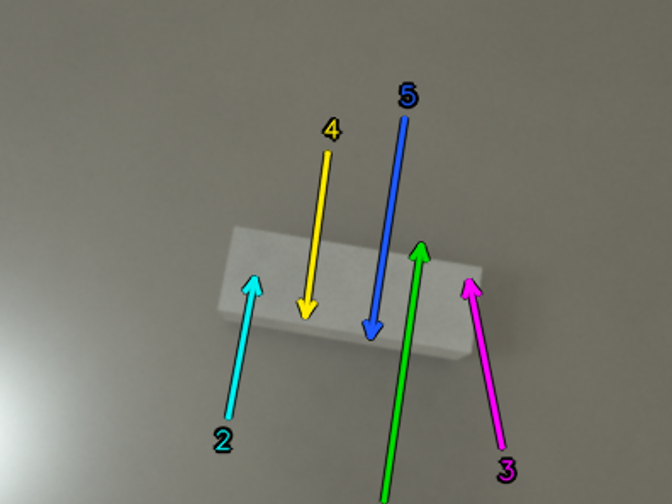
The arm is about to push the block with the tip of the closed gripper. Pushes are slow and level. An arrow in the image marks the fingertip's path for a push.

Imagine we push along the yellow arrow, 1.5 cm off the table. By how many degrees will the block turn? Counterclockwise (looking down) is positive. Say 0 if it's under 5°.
47
